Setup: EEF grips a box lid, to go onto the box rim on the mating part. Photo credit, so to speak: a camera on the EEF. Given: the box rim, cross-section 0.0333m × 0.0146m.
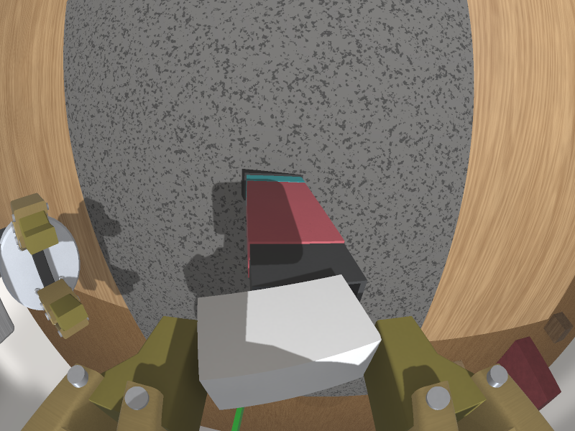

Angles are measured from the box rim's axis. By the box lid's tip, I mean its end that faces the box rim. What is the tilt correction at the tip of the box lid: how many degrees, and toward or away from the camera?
3° away from the camera
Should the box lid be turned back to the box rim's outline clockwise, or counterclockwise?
clockwise
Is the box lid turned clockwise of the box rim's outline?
No.
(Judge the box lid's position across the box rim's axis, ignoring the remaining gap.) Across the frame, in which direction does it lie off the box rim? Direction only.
left
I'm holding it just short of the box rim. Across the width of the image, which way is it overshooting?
To the left.
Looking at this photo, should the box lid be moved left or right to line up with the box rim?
It should be moved right.
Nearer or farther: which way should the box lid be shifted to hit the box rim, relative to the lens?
Farther
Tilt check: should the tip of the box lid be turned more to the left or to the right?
right
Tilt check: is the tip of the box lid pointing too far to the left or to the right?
left
